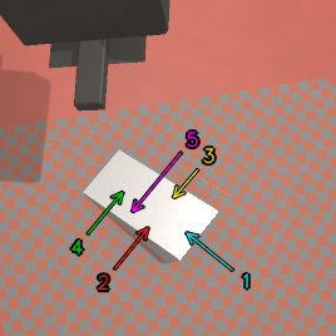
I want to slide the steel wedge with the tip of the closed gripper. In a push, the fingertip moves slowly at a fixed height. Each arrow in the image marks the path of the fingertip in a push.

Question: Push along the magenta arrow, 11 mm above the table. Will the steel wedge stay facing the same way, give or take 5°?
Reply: No.
